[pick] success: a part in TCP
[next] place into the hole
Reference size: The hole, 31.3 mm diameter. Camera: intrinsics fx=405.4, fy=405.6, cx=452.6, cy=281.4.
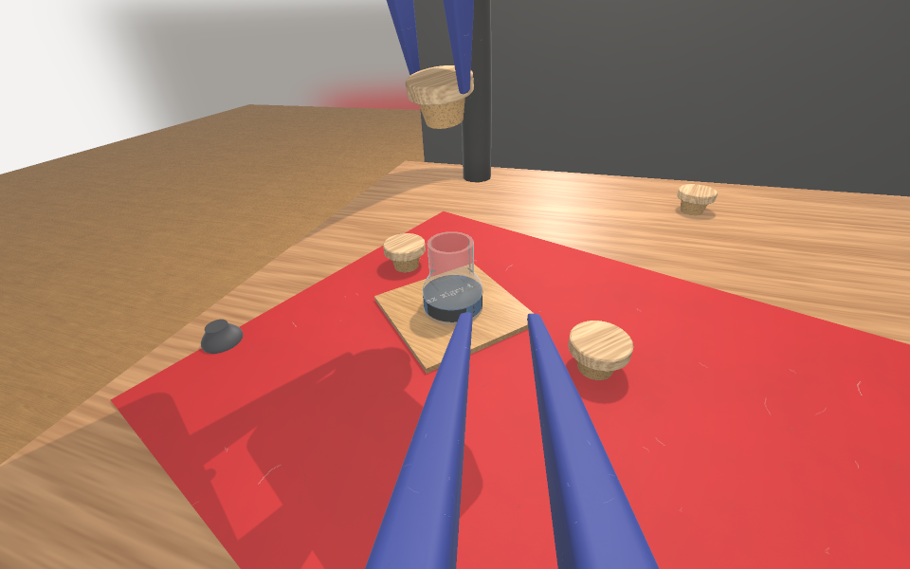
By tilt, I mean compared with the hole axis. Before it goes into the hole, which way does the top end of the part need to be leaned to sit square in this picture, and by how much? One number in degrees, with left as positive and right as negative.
-5°

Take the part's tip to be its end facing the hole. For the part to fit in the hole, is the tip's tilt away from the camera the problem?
Yes

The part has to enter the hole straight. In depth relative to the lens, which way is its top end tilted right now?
Toward the lens
